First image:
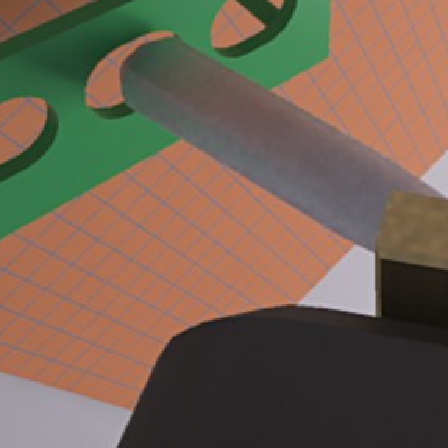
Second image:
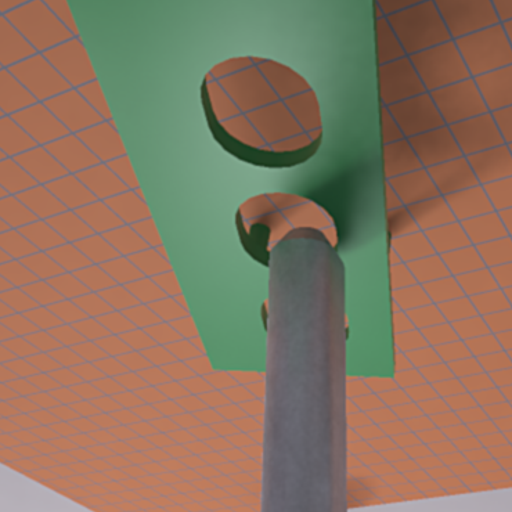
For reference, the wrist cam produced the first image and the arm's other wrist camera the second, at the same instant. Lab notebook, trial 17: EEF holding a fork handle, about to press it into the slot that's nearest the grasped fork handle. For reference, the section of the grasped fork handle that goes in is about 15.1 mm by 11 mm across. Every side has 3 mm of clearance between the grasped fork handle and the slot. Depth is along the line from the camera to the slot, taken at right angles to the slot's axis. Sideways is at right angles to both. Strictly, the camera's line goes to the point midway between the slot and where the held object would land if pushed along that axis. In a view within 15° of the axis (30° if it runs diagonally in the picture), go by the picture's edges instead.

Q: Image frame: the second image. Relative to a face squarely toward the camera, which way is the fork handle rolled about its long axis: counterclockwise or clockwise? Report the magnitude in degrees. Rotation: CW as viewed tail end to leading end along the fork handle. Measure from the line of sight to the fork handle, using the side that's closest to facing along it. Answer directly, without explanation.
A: 21° counterclockwise

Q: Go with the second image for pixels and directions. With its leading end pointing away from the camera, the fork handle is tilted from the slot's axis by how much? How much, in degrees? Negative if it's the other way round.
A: -7

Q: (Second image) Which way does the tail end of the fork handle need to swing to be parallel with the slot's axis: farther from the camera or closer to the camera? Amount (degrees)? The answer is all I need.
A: 7° closer

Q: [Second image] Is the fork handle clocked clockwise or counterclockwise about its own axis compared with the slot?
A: counterclockwise

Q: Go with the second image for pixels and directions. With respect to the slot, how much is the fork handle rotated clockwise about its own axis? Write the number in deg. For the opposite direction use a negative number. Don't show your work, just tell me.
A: -13

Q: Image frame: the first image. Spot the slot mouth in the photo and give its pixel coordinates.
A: (138, 75)

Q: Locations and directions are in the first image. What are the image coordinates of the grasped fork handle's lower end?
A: (139, 63)

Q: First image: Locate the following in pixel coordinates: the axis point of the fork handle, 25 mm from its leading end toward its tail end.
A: (242, 124)

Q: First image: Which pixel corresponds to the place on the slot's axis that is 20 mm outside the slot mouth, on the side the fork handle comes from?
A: (206, 140)

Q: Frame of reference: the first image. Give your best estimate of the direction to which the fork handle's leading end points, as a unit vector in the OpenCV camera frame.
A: [-0.82, -0.47, 0.33]

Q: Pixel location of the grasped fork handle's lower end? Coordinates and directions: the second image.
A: (308, 240)

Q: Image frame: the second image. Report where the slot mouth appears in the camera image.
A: (287, 235)

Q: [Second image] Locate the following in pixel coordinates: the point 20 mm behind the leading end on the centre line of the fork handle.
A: (306, 349)

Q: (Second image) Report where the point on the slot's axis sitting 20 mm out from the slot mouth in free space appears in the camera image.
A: (268, 333)

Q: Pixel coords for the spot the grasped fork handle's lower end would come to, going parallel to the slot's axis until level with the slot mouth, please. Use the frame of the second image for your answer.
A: (309, 236)

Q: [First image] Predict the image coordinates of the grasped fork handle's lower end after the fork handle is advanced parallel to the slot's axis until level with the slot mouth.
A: (135, 60)

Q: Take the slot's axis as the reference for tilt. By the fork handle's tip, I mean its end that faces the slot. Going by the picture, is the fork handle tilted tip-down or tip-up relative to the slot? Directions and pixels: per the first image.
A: tip-down

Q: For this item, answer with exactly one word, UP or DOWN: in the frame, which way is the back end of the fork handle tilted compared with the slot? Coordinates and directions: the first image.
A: UP
